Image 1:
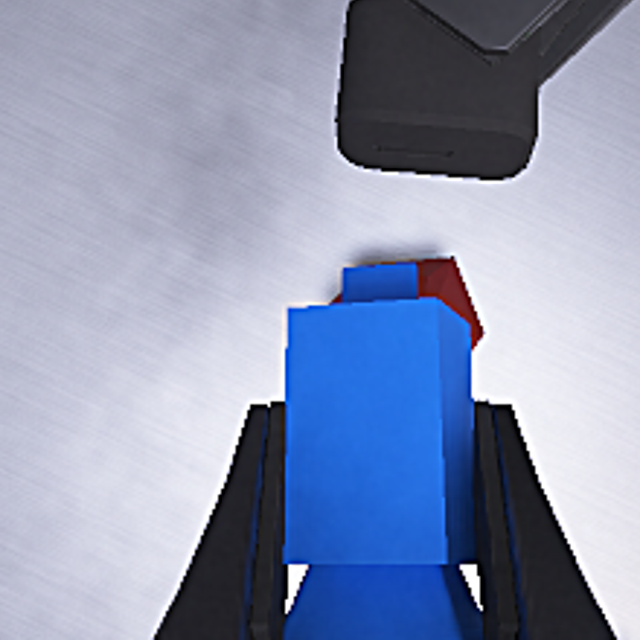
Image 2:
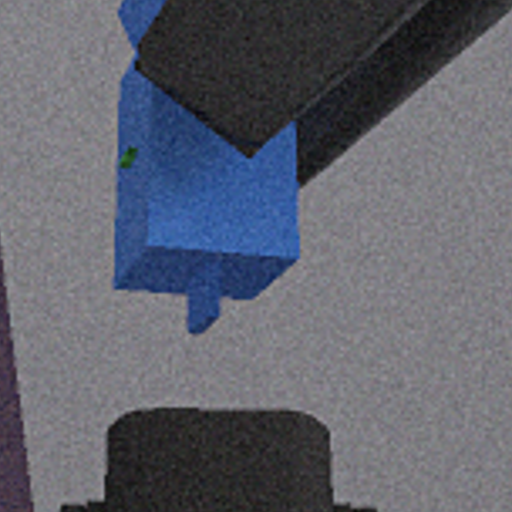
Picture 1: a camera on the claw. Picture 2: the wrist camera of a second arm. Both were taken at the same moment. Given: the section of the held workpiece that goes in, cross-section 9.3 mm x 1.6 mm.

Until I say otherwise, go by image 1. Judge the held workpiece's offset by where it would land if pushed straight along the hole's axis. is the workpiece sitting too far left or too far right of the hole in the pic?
too far left
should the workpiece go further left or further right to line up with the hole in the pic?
further right
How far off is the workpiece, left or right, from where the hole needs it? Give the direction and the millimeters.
3.0 mm left
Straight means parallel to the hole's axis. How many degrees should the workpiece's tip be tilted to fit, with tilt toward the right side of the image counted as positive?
6°
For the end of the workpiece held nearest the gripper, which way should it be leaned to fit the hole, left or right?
left
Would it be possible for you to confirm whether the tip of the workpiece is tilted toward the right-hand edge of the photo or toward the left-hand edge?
It is tilted toward the left-hand edge.
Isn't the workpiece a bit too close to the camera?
No
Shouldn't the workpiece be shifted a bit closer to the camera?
Yes
